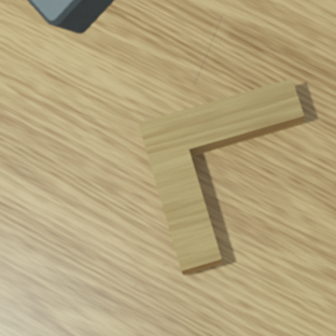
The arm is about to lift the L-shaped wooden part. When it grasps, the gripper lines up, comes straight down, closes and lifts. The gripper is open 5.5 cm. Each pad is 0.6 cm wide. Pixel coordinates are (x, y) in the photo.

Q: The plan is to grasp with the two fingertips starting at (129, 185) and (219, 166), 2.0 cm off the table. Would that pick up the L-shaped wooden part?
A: No.
